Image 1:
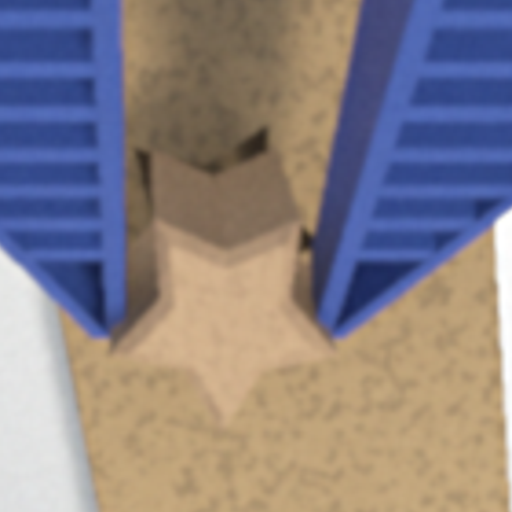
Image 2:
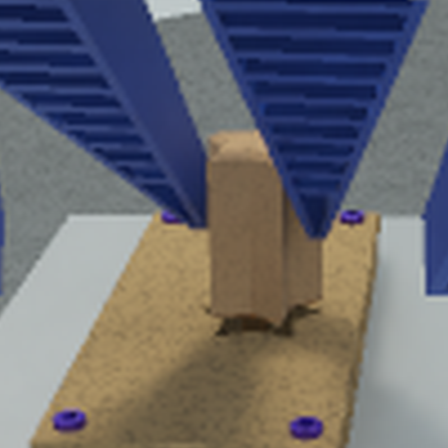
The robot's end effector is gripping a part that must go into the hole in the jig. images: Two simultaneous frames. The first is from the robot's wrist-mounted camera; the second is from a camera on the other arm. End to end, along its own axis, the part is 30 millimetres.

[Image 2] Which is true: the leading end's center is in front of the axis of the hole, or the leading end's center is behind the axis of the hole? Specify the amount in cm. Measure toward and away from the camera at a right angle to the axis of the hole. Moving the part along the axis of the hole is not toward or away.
In front, 0.03 cm
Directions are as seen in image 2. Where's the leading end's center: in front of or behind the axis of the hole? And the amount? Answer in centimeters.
In front, 0.03 cm
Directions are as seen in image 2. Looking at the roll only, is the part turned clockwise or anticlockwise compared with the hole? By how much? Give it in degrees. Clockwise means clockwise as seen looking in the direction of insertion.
Clockwise, 10°
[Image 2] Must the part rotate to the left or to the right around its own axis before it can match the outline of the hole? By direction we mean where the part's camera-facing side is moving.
Right
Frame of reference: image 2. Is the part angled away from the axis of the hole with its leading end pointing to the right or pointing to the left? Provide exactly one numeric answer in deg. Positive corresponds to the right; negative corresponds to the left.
0
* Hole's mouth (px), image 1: x=214, y=228
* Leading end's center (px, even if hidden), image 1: x=211, y=232
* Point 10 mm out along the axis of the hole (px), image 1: x=219, y=255
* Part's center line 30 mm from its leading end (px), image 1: x=225, y=321
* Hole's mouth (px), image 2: x=259, y=316
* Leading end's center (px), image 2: x=261, y=306
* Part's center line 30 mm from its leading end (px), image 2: x=259, y=141
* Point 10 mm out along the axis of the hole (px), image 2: x=258, y=263
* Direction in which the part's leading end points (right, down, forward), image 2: [0.06, 0.84, 0.54]
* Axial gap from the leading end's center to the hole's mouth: 0.20 cm
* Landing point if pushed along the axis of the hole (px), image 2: x=261, y=317
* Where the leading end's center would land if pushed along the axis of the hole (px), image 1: x=210, y=226
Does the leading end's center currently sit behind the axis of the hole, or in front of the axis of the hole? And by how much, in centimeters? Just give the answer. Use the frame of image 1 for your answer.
In front, 0.03 cm
